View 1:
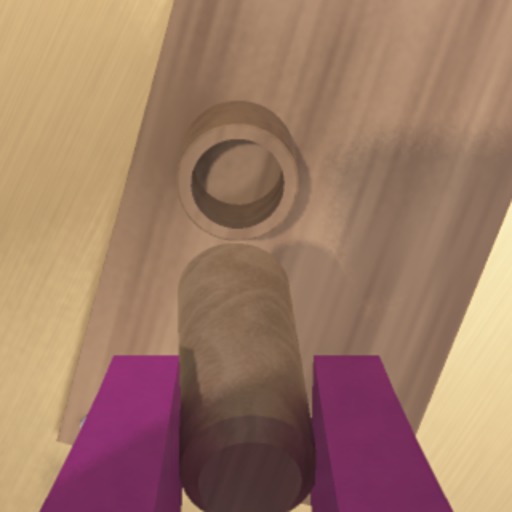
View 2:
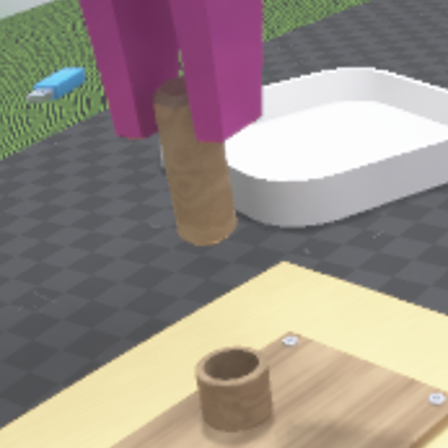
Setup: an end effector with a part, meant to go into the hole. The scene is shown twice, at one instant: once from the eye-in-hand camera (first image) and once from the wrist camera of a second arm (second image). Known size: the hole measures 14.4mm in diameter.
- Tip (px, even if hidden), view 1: (233, 284)
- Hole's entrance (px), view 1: (237, 184)
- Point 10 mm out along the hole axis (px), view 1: (237, 205)
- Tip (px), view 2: (208, 233)
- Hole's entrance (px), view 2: (230, 364)
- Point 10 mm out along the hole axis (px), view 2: (226, 330)
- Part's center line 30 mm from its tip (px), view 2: (189, 120)
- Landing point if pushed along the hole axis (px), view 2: (227, 366)
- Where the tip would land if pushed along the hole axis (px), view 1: (235, 190)
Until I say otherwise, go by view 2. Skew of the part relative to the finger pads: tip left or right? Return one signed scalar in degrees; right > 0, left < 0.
-3
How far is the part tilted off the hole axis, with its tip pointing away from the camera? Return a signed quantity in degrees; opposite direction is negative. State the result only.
+8
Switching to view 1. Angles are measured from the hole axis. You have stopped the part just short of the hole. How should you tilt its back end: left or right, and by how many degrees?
Left, 3°
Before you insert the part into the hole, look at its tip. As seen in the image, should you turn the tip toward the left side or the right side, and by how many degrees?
The right side, 3 degrees
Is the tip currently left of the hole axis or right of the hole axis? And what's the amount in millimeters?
Left, 0.3 mm
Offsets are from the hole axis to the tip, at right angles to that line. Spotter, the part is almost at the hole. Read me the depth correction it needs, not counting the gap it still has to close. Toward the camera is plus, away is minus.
+1.0 mm
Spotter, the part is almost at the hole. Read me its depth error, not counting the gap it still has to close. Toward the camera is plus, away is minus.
-1.0 mm
